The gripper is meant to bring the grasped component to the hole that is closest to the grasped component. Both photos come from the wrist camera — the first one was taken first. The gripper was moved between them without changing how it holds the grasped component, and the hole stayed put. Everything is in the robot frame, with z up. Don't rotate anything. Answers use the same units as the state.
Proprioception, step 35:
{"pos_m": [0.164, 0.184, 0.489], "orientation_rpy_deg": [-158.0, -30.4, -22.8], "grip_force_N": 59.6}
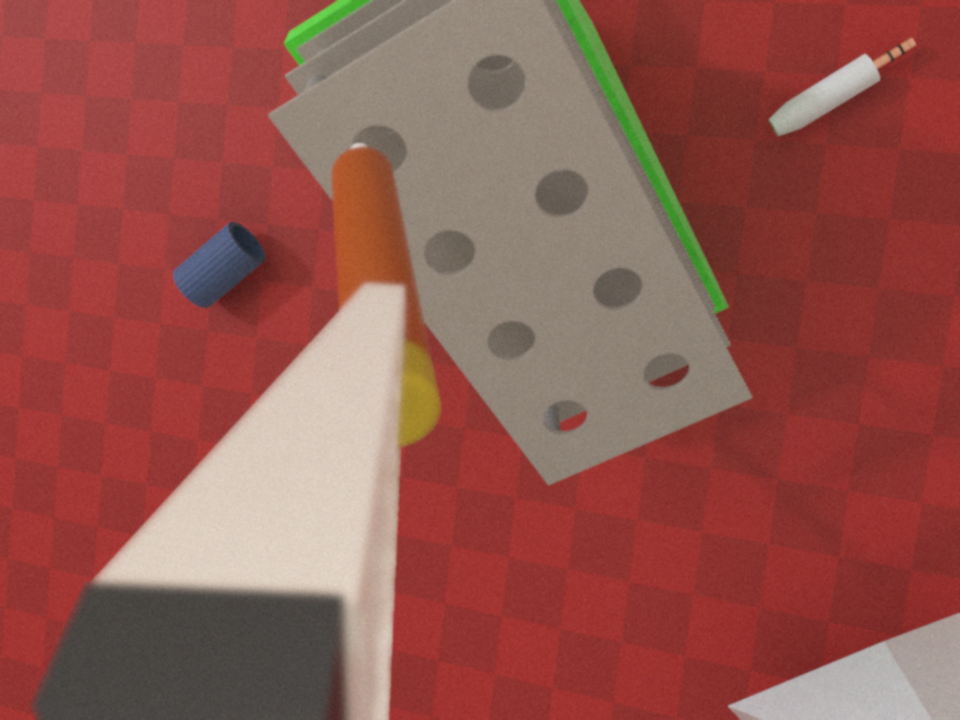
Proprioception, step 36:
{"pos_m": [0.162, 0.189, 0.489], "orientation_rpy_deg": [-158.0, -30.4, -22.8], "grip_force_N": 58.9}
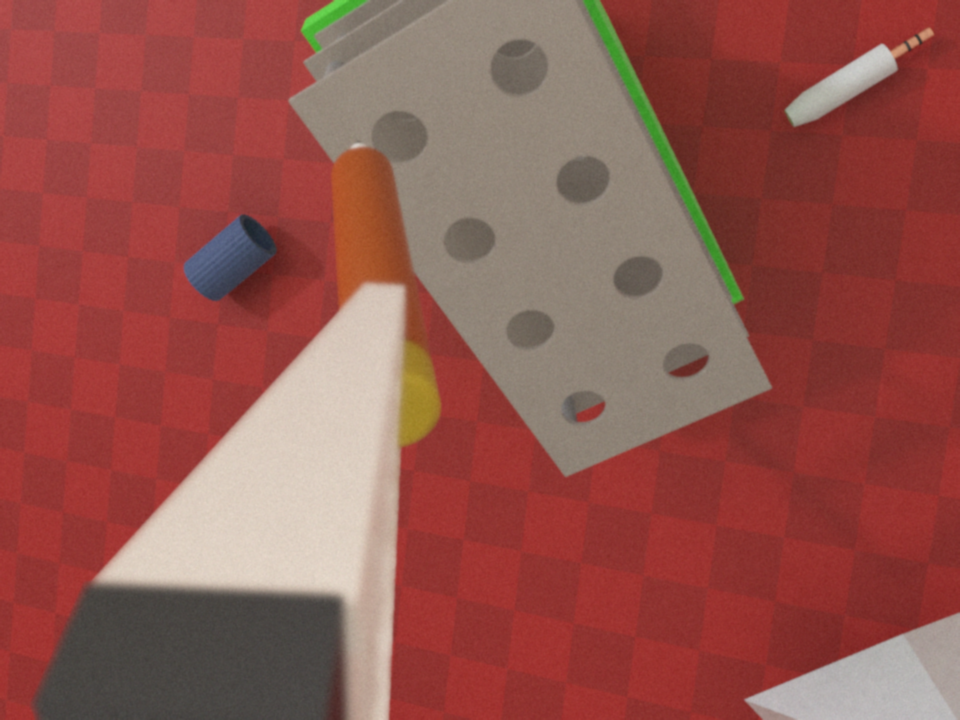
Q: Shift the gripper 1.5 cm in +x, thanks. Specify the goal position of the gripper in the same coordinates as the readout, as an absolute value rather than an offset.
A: [0.177, 0.189, 0.489]

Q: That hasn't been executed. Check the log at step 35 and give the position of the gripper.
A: [0.164, 0.184, 0.489]
